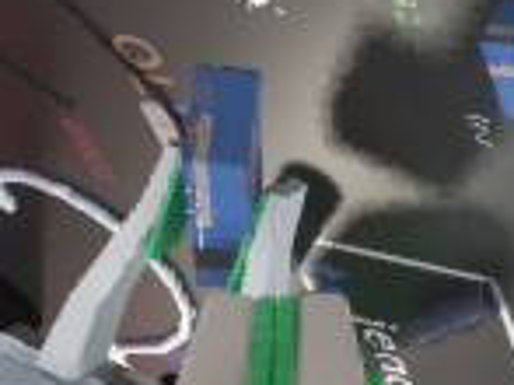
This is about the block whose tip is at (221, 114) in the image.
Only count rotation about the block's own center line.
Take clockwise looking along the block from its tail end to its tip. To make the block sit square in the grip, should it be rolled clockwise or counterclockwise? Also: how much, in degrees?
22 deg counterclockwise
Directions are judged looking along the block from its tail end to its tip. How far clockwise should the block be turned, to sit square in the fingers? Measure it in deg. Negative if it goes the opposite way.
-22
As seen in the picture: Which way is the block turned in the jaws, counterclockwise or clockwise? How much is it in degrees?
22 deg counterclockwise
